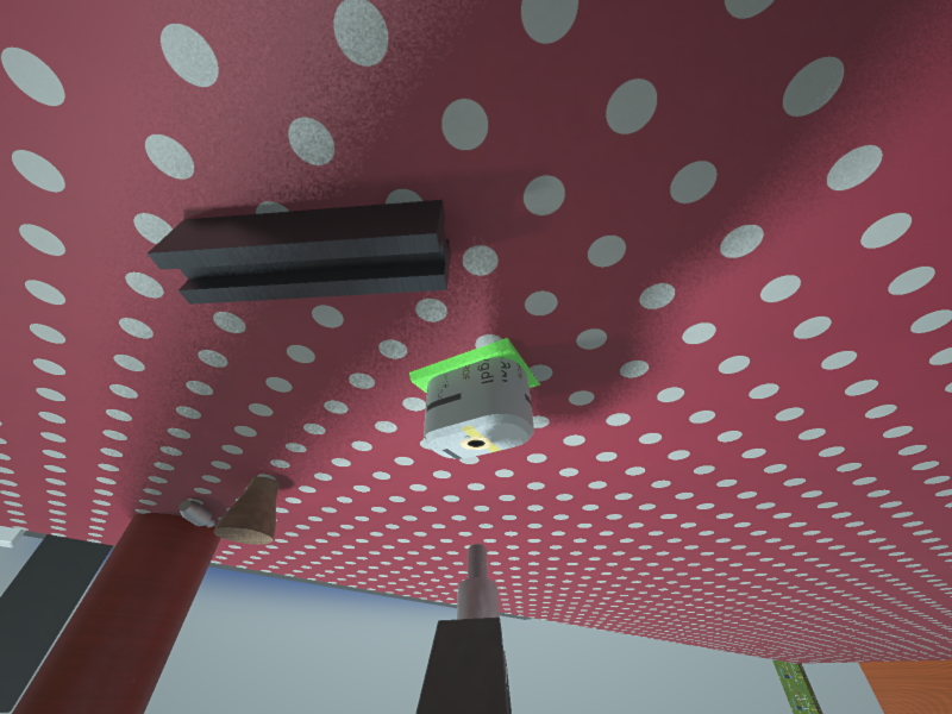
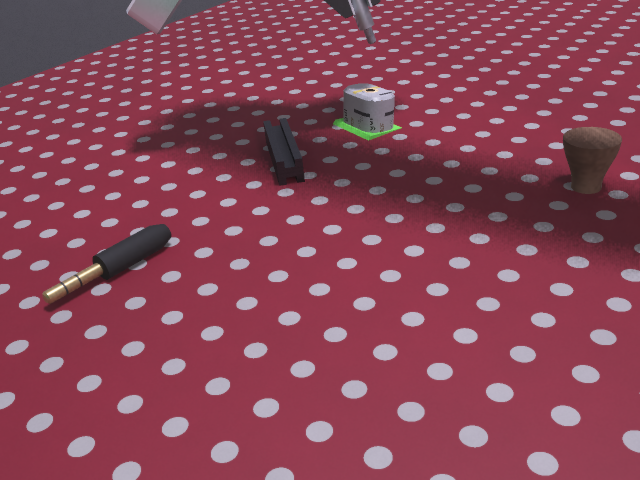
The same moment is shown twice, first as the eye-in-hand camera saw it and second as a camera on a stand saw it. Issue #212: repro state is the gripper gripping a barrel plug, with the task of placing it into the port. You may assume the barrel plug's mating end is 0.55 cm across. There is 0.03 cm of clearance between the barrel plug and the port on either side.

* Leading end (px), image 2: (372, 42)
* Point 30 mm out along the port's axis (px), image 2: (371, 44)
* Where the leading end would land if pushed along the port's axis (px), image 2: (371, 90)
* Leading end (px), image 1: (477, 547)
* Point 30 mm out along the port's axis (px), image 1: (478, 542)
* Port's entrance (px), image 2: (370, 90)
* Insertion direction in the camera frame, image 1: [-0.02, -0.79, 0.62]
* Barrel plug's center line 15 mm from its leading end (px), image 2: (364, 20)
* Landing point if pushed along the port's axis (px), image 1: (475, 444)
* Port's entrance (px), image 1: (476, 443)
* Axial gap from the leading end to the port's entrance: 31.0 mm
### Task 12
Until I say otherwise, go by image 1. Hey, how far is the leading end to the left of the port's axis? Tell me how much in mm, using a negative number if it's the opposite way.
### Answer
+0.2
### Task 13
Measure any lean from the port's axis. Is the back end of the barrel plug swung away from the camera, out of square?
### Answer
No
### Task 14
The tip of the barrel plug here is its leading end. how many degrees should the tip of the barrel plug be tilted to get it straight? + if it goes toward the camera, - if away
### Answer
+22°
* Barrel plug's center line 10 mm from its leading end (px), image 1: (477, 584)
